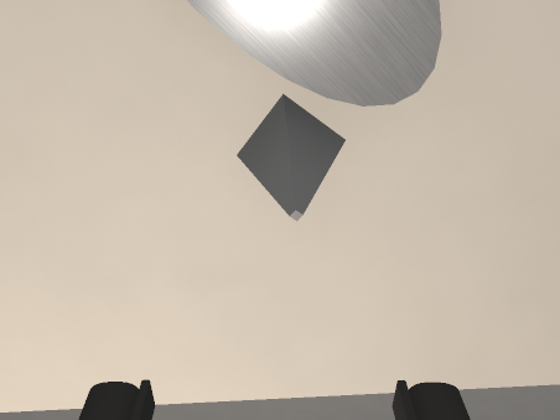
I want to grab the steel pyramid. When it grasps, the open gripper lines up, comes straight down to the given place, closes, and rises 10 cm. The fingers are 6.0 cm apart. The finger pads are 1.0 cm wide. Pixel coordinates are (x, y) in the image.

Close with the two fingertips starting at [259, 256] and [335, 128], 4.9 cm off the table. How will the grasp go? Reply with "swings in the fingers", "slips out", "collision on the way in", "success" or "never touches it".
success
